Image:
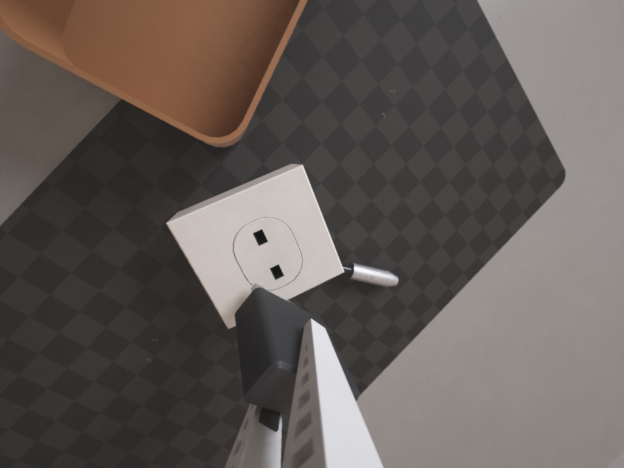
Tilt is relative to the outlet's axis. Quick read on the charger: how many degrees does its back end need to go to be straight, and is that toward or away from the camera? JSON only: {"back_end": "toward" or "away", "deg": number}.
{"back_end": "toward", "deg": 9.4}

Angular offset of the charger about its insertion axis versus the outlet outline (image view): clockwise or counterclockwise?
counterclockwise

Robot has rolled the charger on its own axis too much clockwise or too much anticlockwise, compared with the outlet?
anticlockwise

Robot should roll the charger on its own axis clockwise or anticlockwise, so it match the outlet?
clockwise

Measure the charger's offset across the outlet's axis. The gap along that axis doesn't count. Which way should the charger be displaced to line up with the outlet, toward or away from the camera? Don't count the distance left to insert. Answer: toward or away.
toward
